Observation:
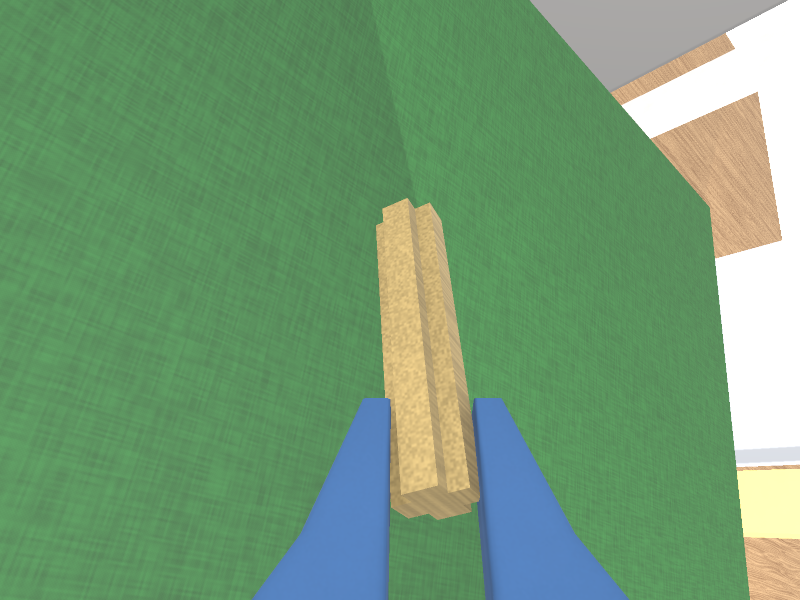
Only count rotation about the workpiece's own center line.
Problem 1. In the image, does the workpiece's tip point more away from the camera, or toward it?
away
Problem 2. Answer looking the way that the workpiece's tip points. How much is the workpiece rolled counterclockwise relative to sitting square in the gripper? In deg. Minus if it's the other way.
26.4
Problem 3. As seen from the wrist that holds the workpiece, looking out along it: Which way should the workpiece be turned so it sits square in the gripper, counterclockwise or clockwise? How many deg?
26.4° clockwise
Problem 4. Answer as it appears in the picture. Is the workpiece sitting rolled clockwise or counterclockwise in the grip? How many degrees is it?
26.4° counterclockwise
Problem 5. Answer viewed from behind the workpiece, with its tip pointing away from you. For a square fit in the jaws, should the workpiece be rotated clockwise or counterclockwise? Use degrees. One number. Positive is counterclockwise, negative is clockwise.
-26.4
